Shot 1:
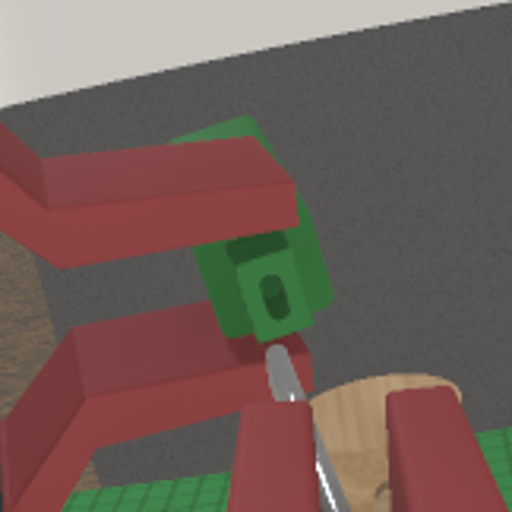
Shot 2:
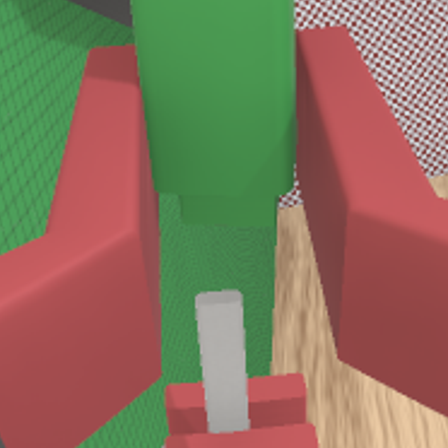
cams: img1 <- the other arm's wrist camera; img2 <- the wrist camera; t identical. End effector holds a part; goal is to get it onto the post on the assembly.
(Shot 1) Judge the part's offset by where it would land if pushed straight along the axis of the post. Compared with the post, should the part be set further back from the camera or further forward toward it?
Further back
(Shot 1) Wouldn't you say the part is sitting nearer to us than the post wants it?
Yes
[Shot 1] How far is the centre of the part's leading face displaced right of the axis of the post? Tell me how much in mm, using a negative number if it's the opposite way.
+2.8
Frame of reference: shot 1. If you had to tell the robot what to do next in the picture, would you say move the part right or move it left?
I'd say move it left.
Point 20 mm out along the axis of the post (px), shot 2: [208, 176]
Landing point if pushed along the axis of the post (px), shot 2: [236, 284]
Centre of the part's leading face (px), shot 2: [232, 207]
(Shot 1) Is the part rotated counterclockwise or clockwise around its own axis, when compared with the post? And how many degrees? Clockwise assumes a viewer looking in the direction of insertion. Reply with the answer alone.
Clockwise, 10°
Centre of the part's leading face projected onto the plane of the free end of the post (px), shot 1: [295, 345]
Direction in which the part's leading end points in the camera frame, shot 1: [0.18, 0.35, -0.92]
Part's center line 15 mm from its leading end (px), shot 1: [256, 252]
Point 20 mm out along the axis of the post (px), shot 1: [251, 296]
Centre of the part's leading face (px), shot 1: [275, 297]
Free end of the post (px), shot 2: [218, 297]
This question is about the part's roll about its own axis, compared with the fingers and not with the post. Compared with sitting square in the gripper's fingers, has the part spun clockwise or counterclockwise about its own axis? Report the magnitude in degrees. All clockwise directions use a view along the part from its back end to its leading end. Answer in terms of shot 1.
Clockwise, 10°
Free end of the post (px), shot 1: [277, 367]
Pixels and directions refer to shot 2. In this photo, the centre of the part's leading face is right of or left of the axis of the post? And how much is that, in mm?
Right, 2.5 mm
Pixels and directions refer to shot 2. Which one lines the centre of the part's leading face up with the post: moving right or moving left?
Left
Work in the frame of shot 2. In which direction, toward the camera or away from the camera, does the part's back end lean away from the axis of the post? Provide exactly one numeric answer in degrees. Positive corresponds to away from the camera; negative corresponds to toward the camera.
0
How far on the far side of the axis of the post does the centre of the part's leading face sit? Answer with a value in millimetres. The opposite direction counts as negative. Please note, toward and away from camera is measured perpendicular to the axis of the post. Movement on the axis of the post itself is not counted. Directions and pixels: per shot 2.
+2.3
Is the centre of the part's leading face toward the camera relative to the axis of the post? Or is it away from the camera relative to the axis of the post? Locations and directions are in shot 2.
Away
